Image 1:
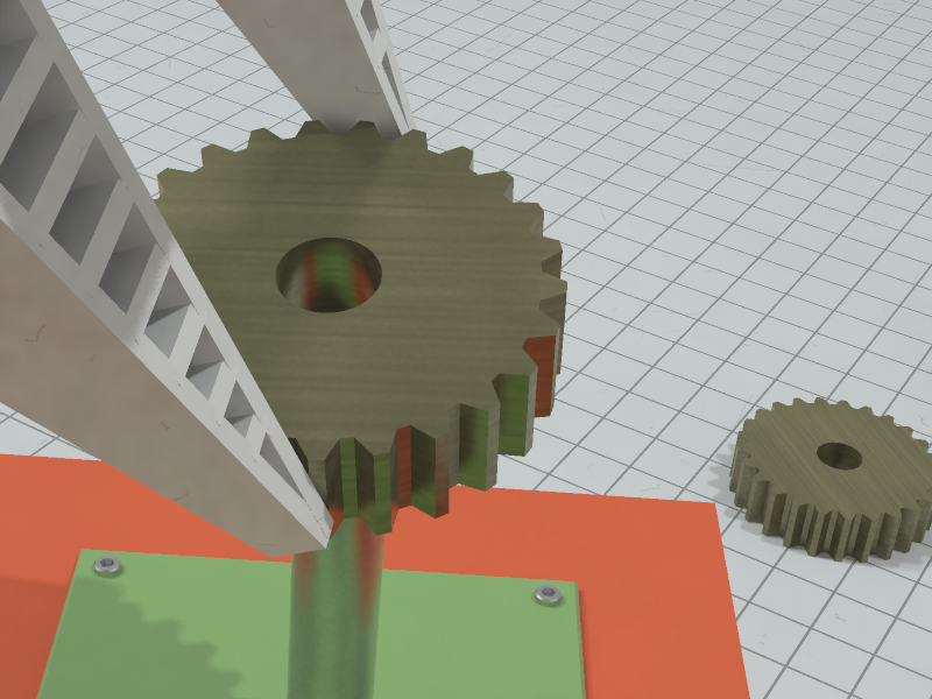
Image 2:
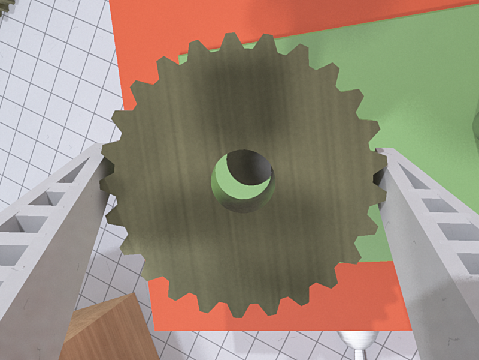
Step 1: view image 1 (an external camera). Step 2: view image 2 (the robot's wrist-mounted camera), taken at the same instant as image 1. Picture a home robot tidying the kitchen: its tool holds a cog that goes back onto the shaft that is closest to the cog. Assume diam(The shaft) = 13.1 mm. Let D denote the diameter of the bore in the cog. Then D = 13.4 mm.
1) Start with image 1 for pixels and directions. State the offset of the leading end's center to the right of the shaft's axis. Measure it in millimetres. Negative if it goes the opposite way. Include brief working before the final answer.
Leading end at (333, 356), shaft at (344, 415)
Gap along the axis ≈ 9.6 mm
Pushed straight on, it lands at (331, 415)
Its miss has a component of 13.7 px to the left
Scale that way ≈ 7.43 px/mm
Offset = 13.7 / 7.43 = 1.8 mm
=> -1.8

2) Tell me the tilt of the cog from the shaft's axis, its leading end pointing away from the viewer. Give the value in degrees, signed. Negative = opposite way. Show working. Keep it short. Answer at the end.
If it were straight, the cog would be seen about 57° from end-on
It's seen about 42° from end-on
Its tail end leans 57 - 42 = 15° toward the viewer, so its leading end points away from the viewer
=> +15

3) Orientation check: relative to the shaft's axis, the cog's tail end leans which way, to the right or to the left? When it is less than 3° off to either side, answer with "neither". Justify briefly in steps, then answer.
Leading end at (333, 356)
10 mm back along its center line: (330, 303)
If it were straight, that would be at (336, 291)
The difference has a component of 5.6 px to the left
At about 7.82 px/mm, that's 5.6 / 7.82 = 0.7 mm
Its tail end leans asin(0.7 / 10) = 4° that way, so its leading end points to the right
=> left
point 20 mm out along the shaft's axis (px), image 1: (351, 288)
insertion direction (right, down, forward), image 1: [-0.08, 0.83, 0.55]
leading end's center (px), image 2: (243, 171)
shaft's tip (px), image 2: (250, 160)
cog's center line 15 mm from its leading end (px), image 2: (243, 181)
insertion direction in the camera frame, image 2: [0.27, -0.12, 0.96]
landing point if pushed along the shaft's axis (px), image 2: (252, 167)

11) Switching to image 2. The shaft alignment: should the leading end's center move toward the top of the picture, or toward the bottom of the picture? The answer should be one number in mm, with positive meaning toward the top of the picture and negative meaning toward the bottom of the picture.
+1.8

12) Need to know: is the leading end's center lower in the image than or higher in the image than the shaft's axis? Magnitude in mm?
lower, 1.8 mm
